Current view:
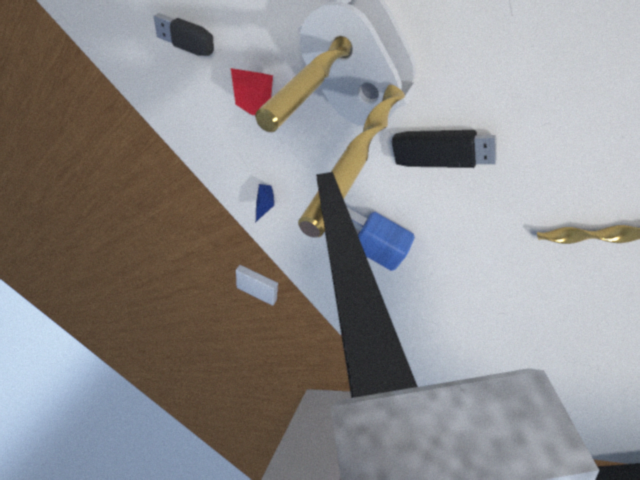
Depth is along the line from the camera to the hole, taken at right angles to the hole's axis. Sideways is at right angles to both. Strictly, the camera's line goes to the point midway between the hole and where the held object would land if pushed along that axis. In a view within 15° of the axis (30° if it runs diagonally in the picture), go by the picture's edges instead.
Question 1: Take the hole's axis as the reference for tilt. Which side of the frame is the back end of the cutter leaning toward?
Right

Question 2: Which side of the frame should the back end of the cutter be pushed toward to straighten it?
Left

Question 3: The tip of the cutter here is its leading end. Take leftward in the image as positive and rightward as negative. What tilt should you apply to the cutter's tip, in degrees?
-2°

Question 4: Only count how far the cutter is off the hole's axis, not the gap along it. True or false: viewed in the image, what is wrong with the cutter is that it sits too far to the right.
True

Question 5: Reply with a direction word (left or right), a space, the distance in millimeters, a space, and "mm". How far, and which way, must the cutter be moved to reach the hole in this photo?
left 9 mm

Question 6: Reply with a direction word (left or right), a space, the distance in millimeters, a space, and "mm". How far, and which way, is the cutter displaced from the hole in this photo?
right 9 mm

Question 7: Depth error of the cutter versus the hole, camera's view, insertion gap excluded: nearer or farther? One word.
nearer

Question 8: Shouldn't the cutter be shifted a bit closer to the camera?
No

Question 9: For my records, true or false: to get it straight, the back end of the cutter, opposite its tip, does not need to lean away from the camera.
True
